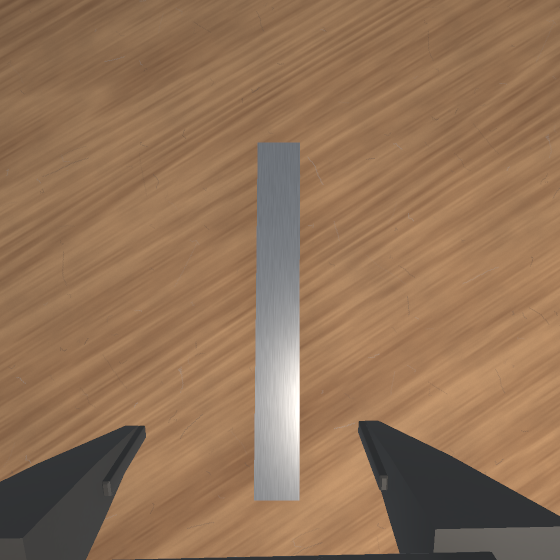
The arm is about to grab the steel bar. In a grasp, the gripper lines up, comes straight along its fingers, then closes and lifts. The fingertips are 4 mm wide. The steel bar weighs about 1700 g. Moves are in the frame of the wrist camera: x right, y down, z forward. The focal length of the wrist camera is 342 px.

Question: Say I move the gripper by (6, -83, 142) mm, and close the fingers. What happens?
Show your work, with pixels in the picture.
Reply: Open fingertips: (228, 236) and (322, 234)
Their height above the table: 30 mm
Way in: clear.
Between the pads: nothing. They close 4 mm short of it.
Answer: The fingers miss it, and close on air.
